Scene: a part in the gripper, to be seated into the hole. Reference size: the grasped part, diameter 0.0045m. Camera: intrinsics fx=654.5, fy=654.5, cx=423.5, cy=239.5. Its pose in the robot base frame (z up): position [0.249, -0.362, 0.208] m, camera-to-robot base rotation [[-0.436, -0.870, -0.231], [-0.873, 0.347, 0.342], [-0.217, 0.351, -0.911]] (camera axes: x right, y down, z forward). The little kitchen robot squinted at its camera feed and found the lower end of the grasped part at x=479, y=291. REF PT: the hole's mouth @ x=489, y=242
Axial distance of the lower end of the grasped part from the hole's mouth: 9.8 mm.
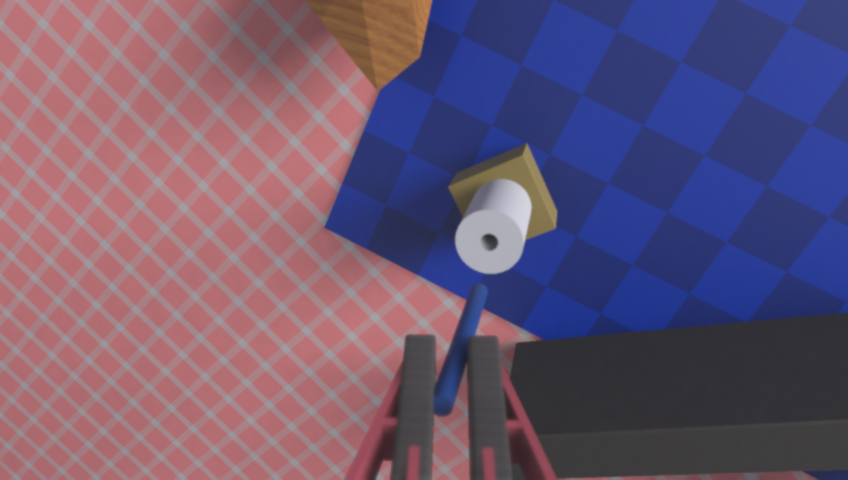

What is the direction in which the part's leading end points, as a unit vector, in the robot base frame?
[0.00, 0.00, -1.00]

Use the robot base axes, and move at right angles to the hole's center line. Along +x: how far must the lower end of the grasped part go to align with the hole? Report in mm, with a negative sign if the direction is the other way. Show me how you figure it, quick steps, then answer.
Move right ≈ -1.7 mm, along [-0.67, -0.74, 0.00]
Move to the far side ≈ -9.7 mm, along [-0.74, 0.67, 0.00]
x: -1.7 × -0.67 + -9.7 × -0.74 = 8.3 mm
Answer: 8.3

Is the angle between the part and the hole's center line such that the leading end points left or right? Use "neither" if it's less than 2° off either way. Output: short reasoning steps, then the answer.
Leading end at x=479, y=291
50 mm back along its center line: x=441, y=403
If it were straight, that would be at x=441, y=404
The difference has a component of 0.2 px left
At about 5.41 px/mm, that's 0.2 / 5.41 = 0.0 mm
Its back end leans asin(0.0 / 50) = 0° that way
Answer: neither

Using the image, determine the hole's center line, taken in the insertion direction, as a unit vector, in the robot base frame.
[0.00, 0.00, -1.00]

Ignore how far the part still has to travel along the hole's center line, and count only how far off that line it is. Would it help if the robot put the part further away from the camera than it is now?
No
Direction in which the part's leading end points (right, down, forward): [0.22, -0.35, 0.91]
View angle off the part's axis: 26°
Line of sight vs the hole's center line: 22°
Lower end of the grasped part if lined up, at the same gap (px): x=484, y=256
